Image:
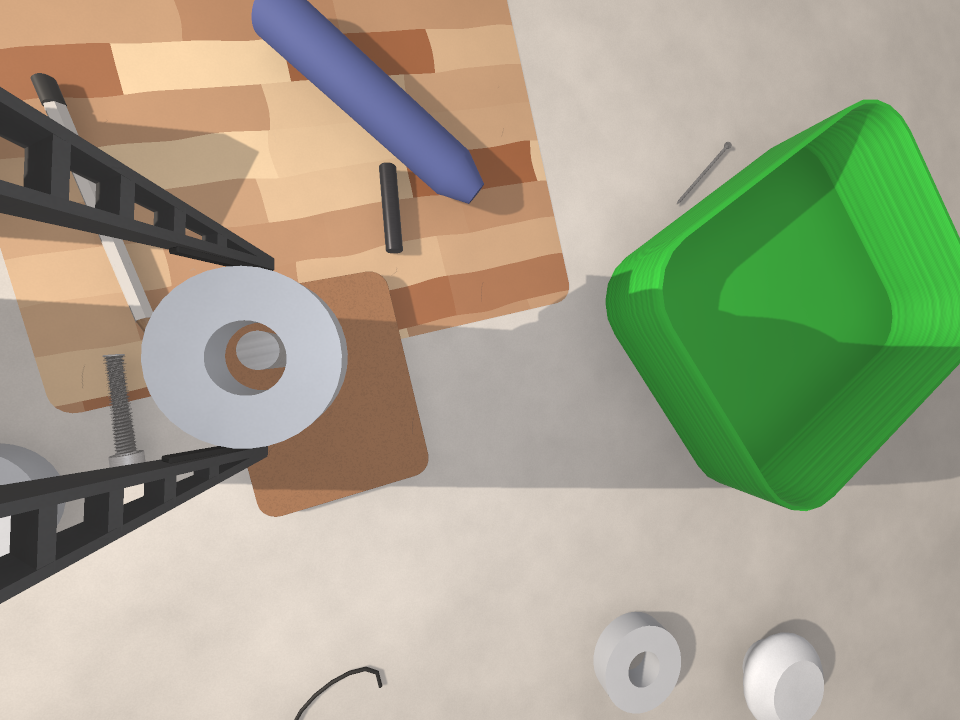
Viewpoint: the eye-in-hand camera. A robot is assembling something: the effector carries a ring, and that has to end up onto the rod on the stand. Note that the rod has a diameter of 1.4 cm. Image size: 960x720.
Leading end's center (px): [262, 356]
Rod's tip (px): [258, 350]
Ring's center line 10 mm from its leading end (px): [251, 357]
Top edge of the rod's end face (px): [257, 330]
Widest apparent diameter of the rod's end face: 43 px
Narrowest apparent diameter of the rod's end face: 39 px
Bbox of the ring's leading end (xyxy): [170, 274, 347, 436]
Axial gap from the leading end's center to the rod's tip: 14 mm
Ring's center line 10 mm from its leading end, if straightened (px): [252, 356]
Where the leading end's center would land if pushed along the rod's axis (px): [274, 356]
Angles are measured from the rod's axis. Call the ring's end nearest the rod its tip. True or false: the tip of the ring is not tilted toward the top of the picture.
False
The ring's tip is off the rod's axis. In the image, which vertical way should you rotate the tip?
Down
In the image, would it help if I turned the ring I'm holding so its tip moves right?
No
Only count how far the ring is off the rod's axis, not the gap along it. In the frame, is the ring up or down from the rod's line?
It's down from the line in the frame.
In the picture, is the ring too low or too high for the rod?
It's too low in the picture.
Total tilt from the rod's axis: 3 degrees
